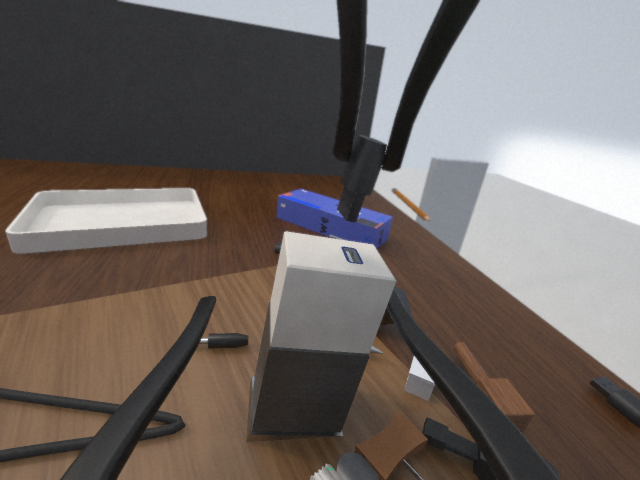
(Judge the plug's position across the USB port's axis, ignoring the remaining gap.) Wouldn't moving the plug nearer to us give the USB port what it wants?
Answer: No
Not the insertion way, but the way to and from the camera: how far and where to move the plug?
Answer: 1.7 mm farther from the camera
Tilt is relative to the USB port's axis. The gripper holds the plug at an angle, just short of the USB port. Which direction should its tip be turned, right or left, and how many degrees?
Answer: Right, 3 degrees
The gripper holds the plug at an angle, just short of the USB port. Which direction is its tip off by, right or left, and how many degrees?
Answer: Left, 3 degrees
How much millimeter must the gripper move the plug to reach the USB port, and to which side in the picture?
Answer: 6.8 mm to the right
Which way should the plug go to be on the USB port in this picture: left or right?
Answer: right
